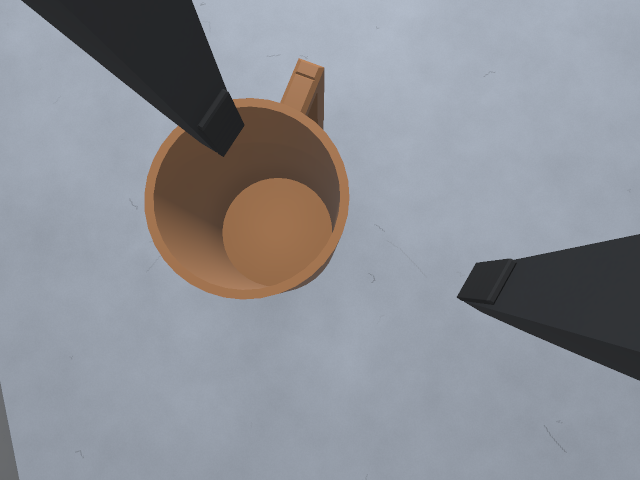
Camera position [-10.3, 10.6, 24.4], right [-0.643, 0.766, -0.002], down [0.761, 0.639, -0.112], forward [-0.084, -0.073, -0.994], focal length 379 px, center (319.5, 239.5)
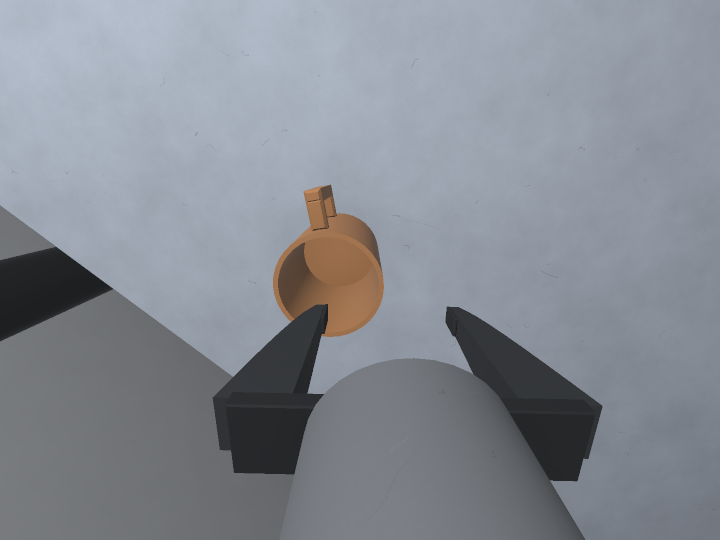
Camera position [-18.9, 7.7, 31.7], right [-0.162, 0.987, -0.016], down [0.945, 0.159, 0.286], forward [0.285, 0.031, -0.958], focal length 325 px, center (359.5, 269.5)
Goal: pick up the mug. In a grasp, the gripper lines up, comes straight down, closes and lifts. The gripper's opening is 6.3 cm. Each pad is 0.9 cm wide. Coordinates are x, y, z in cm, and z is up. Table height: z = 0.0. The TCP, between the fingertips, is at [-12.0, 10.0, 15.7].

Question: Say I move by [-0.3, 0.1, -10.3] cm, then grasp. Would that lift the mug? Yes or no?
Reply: Yes

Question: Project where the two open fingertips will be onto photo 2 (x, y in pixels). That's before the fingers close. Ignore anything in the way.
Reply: [343, 258] and [418, 259]

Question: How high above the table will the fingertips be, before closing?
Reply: 5.4 cm
